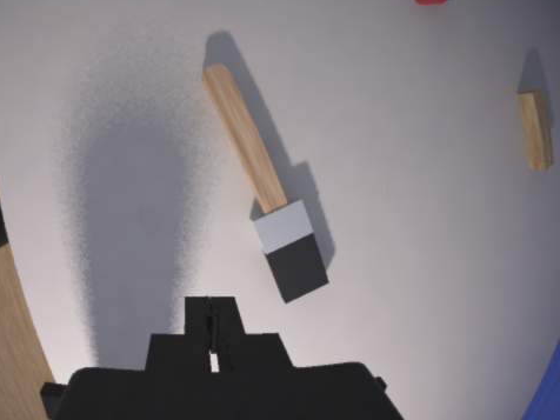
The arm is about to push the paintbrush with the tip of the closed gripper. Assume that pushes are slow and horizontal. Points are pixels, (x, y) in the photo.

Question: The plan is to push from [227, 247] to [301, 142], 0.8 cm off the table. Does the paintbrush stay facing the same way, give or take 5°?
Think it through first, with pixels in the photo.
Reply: In the photo, it goes mostly up.
The center of mass is at [273, 204].
The push's line passes left of the center of mass.
Pushing up, left of the center of mass, turns it clockwise.
Answer: No
